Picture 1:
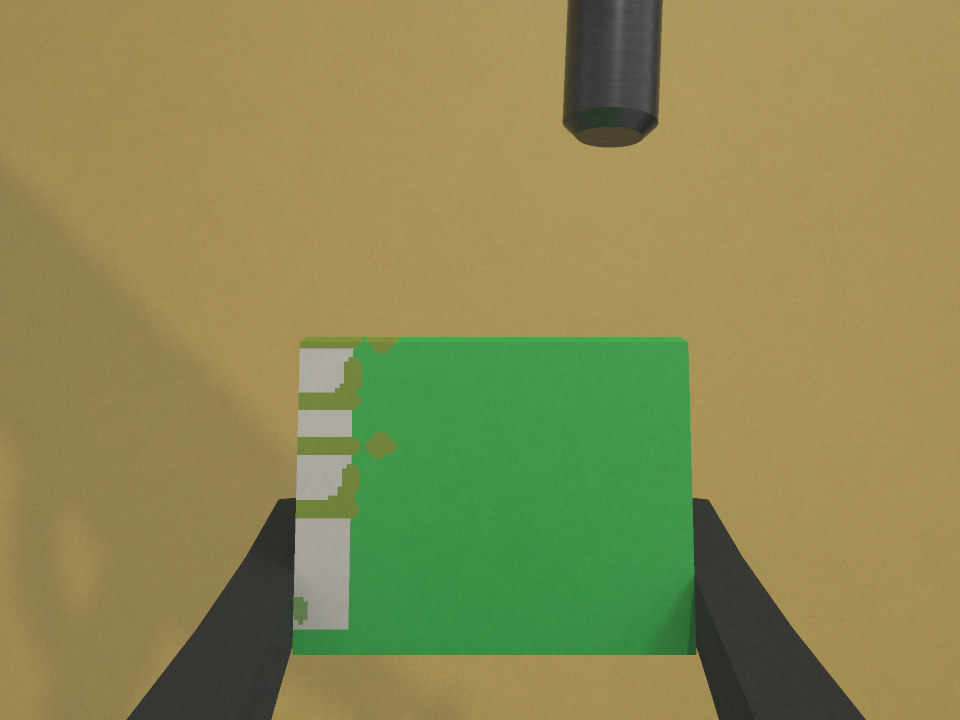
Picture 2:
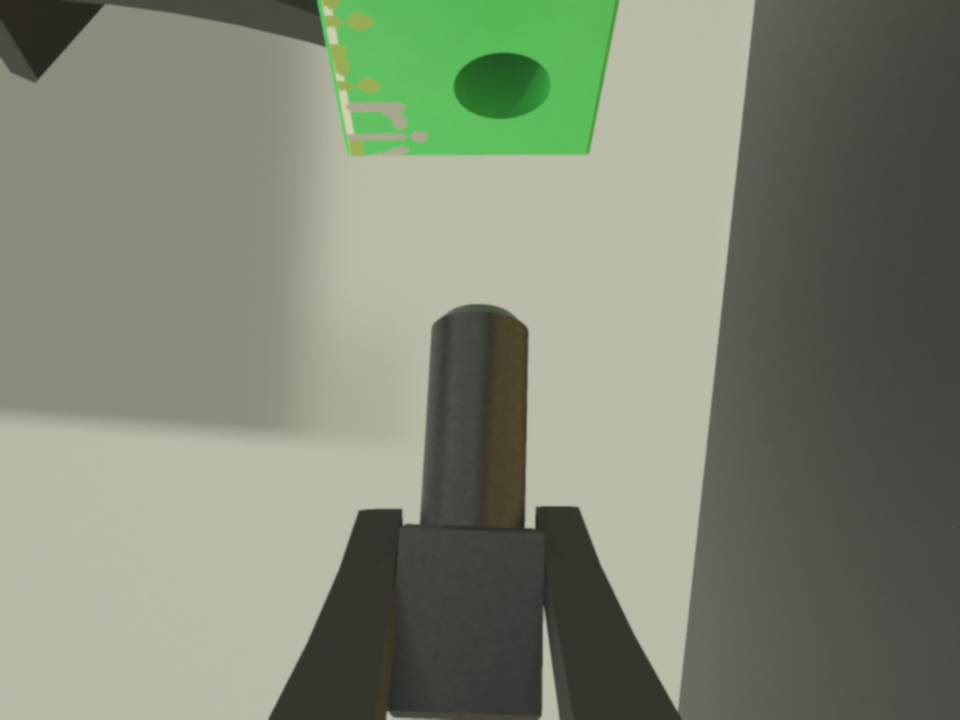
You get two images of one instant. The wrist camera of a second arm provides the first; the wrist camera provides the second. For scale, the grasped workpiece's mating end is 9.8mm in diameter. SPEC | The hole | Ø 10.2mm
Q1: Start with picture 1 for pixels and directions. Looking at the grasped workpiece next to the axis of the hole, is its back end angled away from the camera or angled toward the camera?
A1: Toward
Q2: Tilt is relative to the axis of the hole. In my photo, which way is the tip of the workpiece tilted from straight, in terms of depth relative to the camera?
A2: Away from the camera
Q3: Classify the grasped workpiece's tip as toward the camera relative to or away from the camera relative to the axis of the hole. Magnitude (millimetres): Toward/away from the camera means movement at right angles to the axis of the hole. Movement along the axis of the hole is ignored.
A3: Toward, 2 mm
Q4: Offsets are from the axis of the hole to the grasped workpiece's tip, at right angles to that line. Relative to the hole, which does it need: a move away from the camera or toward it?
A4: away
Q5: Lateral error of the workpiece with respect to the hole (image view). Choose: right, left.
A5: Right
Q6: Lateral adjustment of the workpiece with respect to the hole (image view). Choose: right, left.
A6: Left
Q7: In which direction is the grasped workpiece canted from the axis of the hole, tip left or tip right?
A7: Left
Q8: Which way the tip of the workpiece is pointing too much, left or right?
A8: It points too much to the left.
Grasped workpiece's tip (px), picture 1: (609, 137)
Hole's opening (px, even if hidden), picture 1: (535, 361)
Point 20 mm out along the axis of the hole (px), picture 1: (534, 173)
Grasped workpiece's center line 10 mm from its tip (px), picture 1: (613, 43)
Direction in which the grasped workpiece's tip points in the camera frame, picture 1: [-0.05, 1.00, -0.06]
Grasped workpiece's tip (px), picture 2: (480, 318)
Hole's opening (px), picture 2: (502, 87)
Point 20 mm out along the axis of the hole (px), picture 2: (508, 253)
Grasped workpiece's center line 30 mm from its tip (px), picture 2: (468, 623)
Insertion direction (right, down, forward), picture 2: [-0.02, -0.91, 0.41]
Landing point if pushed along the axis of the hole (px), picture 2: (476, 134)
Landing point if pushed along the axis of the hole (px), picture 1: (613, 358)
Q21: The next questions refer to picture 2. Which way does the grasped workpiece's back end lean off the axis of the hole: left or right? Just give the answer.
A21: Left
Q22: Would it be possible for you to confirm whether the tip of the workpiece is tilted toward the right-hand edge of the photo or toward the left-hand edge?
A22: It is tilted toward the right-hand edge.
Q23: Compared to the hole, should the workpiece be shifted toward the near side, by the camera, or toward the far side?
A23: Toward the near side, 8 mm.
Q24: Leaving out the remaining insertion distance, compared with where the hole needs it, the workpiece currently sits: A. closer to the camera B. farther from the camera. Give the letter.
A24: B
